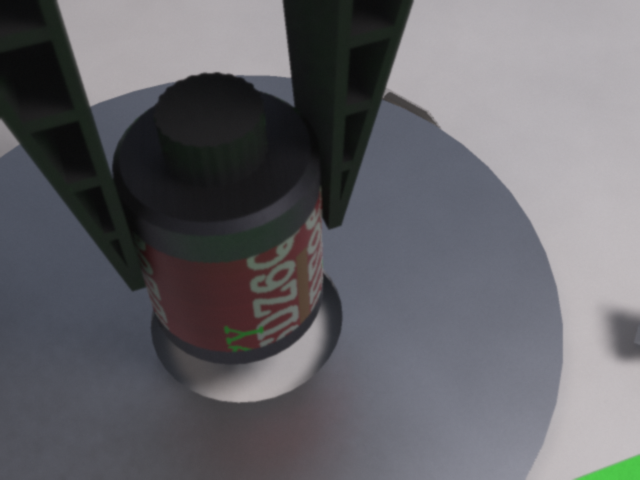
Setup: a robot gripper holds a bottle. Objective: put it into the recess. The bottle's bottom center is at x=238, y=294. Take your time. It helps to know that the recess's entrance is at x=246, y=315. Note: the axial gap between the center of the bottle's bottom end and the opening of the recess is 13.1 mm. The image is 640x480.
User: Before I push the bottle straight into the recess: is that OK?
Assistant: Yes. It's lined up and straight, so push it straight in.
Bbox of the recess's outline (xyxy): [151, 240, 342, 402]
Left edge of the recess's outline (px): x=151, y=331
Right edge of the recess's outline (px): x=340, y=300
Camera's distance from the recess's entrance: 23.8 cm
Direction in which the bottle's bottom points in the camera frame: [0.02, 0.62, 0.78]
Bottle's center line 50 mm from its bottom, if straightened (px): x=218, y=167
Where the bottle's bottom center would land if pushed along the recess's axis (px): x=243, y=320
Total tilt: 0 degrees
